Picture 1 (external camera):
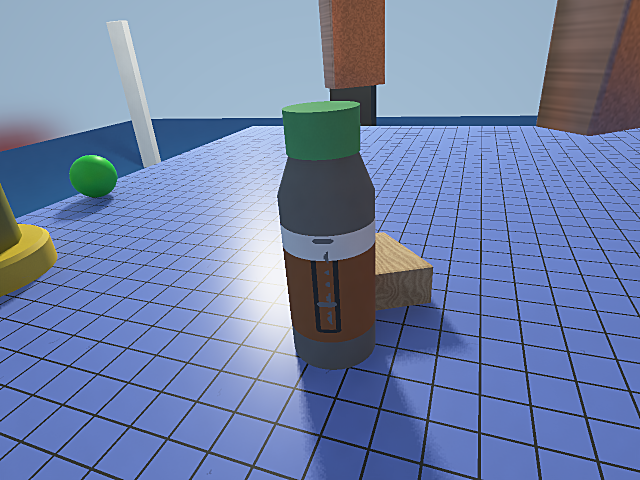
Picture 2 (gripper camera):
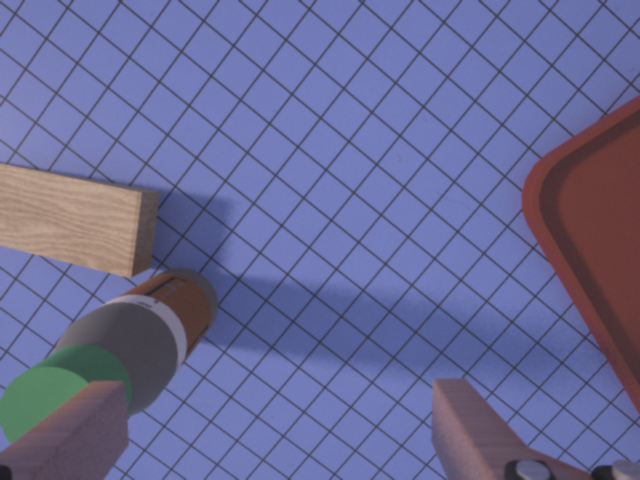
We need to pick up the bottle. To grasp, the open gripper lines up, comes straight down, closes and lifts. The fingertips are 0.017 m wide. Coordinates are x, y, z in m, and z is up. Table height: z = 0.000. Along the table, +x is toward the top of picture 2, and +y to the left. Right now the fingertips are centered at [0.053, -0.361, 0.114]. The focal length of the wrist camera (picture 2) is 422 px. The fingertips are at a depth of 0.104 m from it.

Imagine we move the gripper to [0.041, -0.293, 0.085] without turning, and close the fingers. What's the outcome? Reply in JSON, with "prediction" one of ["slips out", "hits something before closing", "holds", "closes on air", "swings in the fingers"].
{"prediction": "holds"}

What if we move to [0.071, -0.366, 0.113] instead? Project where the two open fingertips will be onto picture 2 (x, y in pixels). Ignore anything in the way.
[147, 344] and [456, 341]
